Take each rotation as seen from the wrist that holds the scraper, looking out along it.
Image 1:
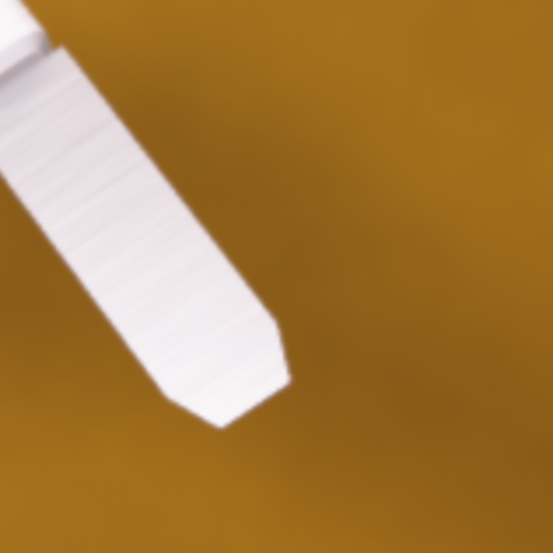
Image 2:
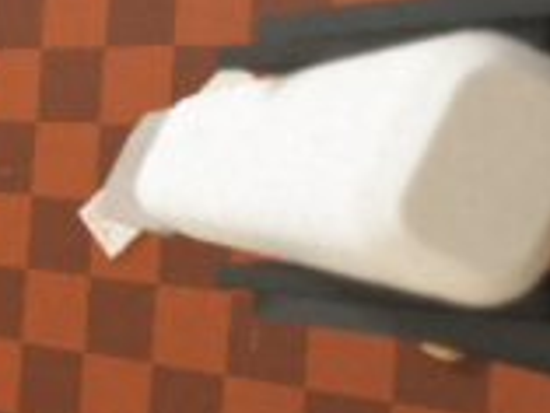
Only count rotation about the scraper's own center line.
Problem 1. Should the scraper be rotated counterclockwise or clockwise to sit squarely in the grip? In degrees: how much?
26° counterclockwise

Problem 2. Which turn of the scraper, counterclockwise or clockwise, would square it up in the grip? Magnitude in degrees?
26° counterclockwise
